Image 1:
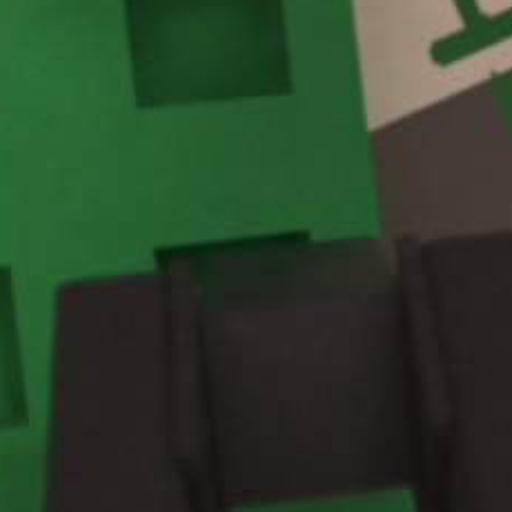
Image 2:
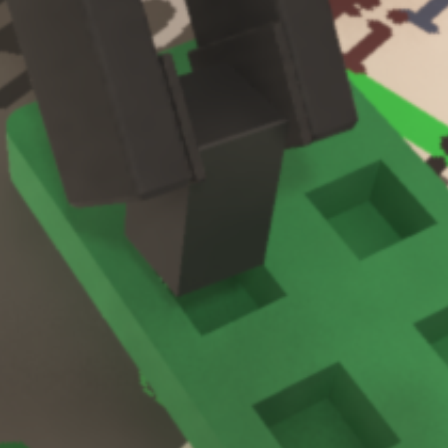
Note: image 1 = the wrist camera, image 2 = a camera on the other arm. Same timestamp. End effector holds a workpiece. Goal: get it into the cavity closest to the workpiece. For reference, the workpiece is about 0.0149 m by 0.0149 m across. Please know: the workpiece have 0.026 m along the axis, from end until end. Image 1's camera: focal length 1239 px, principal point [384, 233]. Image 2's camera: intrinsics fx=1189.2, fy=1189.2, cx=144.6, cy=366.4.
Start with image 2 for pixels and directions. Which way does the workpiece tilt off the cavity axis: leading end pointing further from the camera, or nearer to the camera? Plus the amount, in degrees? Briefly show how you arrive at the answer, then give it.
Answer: Leading end at [193, 250]
20 mm back along its center line: [206, 140]
If it were straight, that would be at [203, 158]
The difference has a component of 20.0 px further from the camera
At about 5.62 px/mm, that's 20.0 / 5.62 = 3.6 mm
Its rear end leans asin(3.6 / 20) = 10° that way, so its leading end points nearer to the camera
Answer: Nearer, 10°
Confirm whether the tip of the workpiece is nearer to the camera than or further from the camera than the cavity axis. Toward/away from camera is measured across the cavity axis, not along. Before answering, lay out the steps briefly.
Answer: Leading end at [193, 250], cavity at [217, 279]
Gap along the axis ≈ 9.6 mm
Pushed straight in, it lands at [189, 289]
Its miss has a component of 13.2 px nearer to the camera
Scale that way ≈ 5.25 px/mm
Offset = 13.2 / 5.25 = 2.5 mm
Answer: Nearer
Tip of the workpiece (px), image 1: [302, 322]
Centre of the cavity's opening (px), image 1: [241, 316]
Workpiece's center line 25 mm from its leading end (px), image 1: [310, 398]
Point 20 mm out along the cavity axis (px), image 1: [258, 331]
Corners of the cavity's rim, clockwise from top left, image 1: [153, 248], [309, 229], [327, 383], [172, 405]
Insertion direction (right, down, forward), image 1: [-0.19, 0.00, 0.98]
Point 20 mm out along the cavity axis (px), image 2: [229, 195]
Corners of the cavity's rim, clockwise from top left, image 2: [149, 263], [233, 225], [287, 295], [201, 336]
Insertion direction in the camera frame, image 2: [-0.03, 0.53, 0.85]
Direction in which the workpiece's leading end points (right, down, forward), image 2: [-0.06, 0.67, 0.74]
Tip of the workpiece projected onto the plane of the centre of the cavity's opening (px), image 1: [290, 315]
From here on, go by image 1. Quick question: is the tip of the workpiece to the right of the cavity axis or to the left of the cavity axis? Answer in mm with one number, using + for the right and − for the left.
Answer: +4.9
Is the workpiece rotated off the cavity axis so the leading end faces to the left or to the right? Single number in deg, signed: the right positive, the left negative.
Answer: +5
